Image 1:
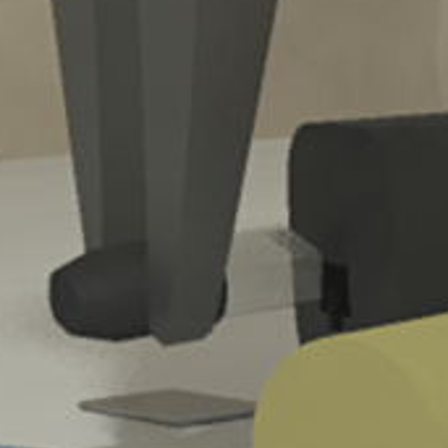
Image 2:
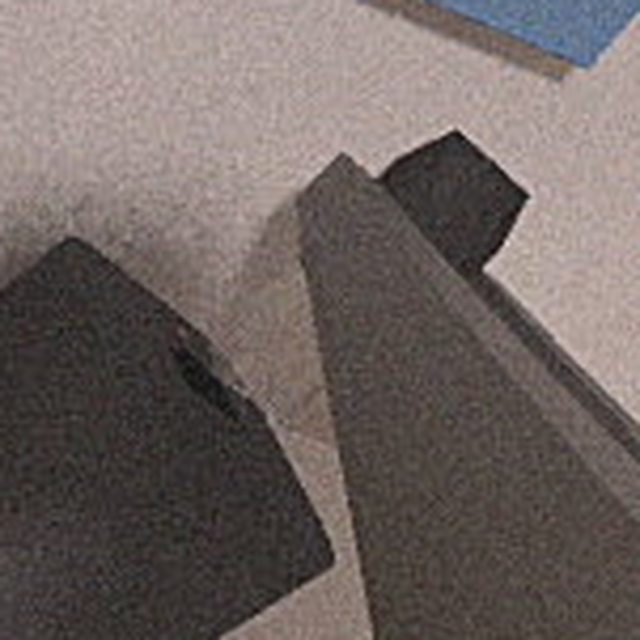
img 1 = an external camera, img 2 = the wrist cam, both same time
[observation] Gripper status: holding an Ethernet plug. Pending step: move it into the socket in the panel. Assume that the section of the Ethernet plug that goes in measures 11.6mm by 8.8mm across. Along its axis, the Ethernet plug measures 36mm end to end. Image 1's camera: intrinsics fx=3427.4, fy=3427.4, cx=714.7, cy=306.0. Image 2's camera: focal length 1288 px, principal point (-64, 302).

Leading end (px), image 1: (303, 260)
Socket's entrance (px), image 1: (333, 289)
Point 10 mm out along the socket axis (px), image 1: (265, 296)
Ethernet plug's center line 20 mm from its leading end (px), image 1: (172, 283)
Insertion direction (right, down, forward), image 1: [0.89, -0.10, 0.44]
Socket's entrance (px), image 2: (205, 385)
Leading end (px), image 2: (247, 390)
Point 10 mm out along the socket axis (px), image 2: (274, 336)
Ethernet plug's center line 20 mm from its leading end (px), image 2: (378, 268)
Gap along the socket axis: 4 mm
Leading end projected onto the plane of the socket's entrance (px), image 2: (217, 412)
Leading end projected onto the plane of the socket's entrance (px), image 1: (332, 257)
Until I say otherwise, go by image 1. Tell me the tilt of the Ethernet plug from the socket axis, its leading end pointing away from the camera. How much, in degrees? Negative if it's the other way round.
+7
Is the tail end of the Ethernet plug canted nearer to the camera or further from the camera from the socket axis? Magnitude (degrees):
7 degrees nearer
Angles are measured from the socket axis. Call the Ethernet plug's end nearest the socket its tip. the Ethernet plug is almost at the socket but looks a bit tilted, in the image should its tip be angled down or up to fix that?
its tip should be angled down.
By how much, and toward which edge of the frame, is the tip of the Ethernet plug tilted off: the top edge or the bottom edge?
4° toward the top edge
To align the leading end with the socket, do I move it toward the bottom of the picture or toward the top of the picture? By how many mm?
4 mm down
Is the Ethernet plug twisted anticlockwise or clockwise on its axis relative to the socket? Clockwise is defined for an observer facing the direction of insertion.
Clockwise
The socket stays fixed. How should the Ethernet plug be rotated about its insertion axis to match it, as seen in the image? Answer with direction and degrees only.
counterclockwise 19 degrees
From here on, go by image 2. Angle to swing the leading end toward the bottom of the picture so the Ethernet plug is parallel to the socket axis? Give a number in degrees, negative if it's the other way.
-7
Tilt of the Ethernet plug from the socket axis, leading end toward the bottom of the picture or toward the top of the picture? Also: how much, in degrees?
7 degrees down
